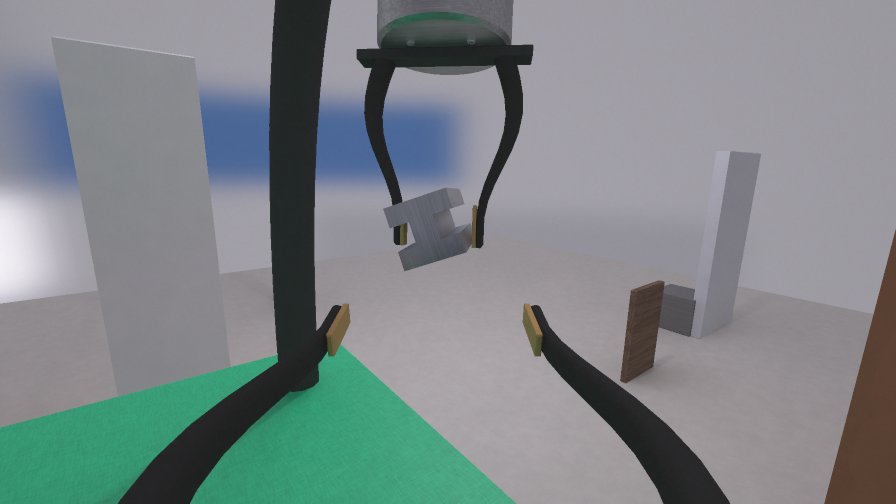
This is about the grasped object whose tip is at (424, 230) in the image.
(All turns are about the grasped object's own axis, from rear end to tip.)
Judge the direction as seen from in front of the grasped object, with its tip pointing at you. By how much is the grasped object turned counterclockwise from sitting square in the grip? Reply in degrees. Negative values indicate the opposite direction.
20

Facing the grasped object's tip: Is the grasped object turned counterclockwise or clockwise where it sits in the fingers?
Counterclockwise

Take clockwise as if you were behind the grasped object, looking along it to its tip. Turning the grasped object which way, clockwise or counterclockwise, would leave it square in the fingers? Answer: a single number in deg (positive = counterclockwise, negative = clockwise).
20

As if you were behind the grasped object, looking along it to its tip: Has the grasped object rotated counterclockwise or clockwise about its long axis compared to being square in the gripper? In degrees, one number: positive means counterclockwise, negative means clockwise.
-20
